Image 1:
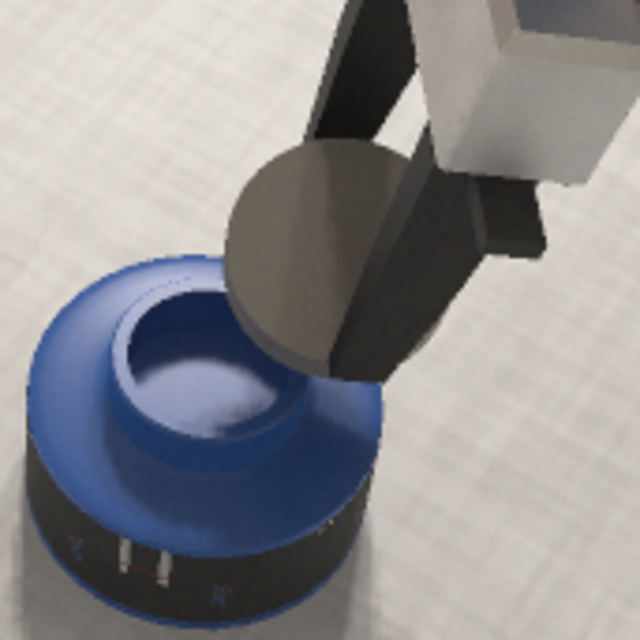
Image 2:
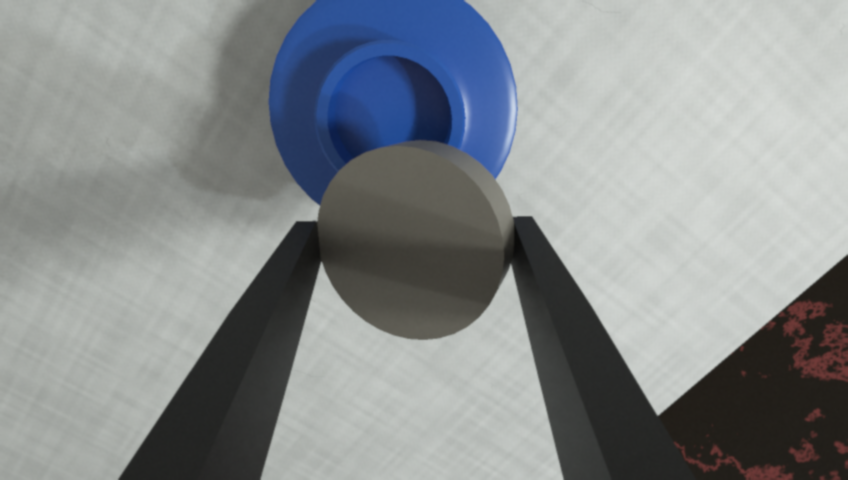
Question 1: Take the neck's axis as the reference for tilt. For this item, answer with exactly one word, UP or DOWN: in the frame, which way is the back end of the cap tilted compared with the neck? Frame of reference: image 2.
UP
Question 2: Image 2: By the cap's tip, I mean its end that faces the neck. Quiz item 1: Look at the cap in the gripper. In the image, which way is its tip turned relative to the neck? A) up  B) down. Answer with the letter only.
B
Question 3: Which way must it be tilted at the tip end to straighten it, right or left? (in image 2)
left
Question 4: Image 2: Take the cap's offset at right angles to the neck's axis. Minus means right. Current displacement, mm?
-12.0 mm
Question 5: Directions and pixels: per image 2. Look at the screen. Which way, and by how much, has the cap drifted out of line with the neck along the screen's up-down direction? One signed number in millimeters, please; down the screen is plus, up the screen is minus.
+32.5 mm
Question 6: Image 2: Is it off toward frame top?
No
